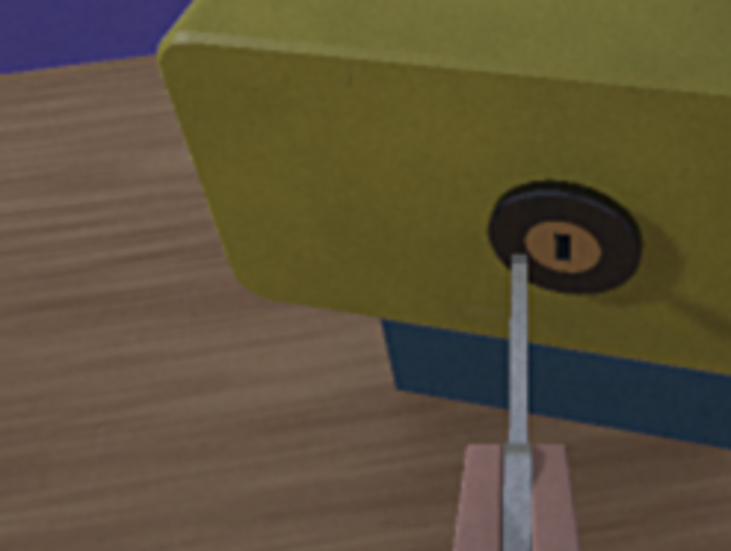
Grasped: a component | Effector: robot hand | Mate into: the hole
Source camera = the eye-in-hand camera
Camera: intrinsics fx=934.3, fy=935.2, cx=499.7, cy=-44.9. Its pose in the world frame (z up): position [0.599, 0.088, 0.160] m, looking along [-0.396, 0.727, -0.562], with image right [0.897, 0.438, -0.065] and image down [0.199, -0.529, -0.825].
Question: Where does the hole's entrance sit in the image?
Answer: (562, 247)
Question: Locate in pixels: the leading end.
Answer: (519, 258)
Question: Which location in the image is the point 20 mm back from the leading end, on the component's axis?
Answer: (518, 382)
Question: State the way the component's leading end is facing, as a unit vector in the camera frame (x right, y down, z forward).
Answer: [0.02, -0.61, 0.79]
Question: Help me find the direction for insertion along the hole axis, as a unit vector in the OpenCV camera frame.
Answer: [0.22, -0.56, 0.80]
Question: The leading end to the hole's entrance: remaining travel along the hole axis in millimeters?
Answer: 5.5 mm
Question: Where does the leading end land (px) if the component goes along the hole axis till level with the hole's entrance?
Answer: (526, 230)
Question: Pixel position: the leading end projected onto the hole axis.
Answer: (557, 275)
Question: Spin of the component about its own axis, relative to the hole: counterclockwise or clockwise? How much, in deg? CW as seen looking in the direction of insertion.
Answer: Hard to tell from this view: probably between 22 degrees clockwise and 7 degrees counterclockwise. I'd look again from closer, or from another side.
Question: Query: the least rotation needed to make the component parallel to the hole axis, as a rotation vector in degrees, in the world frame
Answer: [-3, -1, -11]
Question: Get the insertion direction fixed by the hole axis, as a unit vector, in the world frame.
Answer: [-0.23, 0.97, 0.00]
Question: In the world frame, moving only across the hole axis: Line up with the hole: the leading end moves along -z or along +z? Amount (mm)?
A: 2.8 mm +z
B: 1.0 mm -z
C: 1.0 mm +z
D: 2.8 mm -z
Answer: D
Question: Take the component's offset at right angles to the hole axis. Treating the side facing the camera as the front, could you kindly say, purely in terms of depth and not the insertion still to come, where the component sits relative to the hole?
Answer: In front of it
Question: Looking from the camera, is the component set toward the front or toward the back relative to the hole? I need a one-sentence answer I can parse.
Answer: It is set toward the front.
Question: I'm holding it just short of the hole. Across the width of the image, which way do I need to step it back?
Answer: To the right.
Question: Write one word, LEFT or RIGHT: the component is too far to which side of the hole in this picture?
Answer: LEFT
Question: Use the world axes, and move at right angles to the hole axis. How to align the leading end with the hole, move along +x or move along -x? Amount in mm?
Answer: 5.8 mm +x
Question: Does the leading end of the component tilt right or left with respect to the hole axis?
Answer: left
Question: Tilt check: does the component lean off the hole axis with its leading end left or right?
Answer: left
